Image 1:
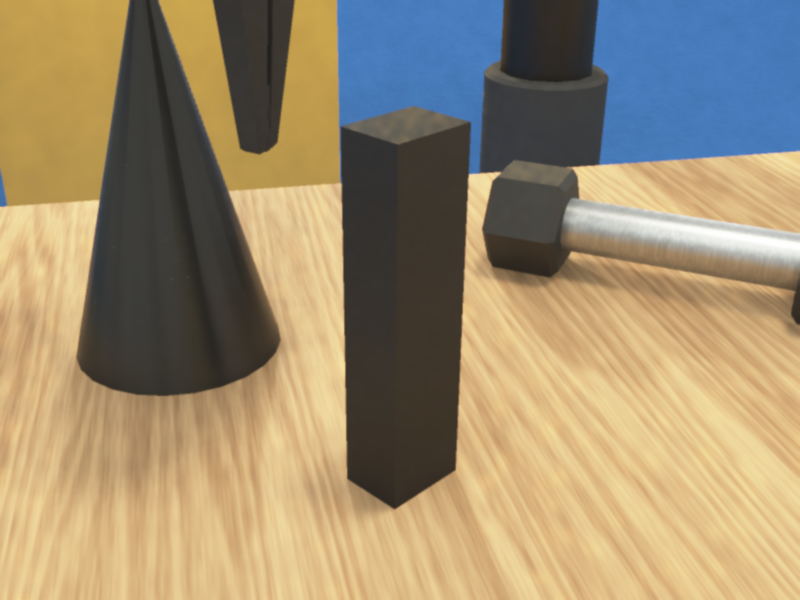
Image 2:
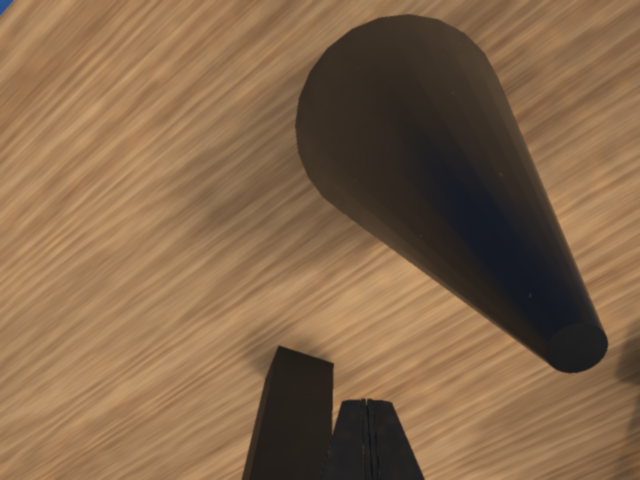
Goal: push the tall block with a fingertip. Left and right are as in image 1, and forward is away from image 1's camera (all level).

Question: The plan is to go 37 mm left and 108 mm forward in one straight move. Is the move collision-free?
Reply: Yes
